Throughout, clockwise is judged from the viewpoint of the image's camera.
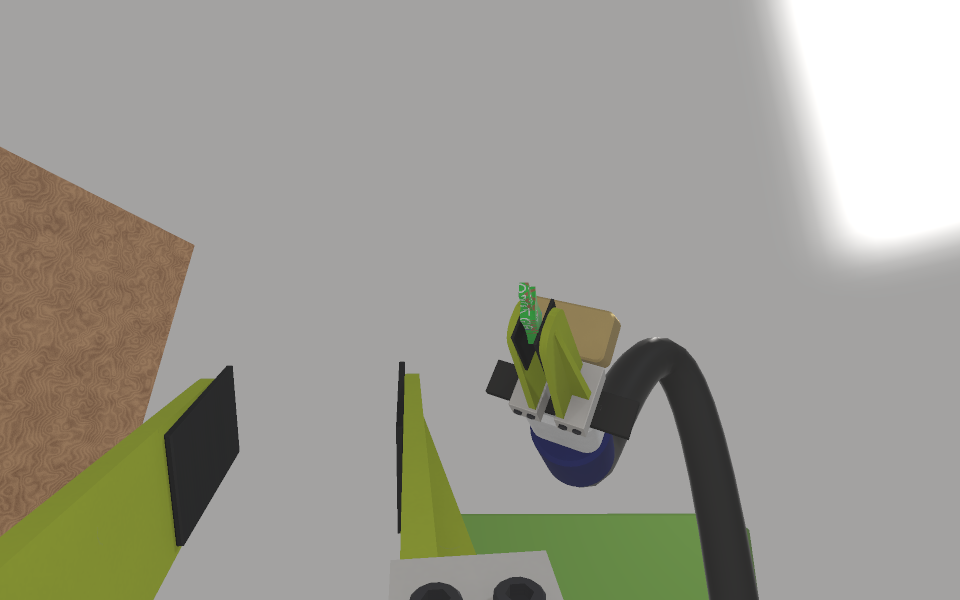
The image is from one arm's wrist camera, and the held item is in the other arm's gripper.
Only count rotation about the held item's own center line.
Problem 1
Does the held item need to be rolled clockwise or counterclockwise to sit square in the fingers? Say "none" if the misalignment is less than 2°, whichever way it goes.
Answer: clockwise
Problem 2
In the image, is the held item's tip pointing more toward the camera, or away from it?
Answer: toward
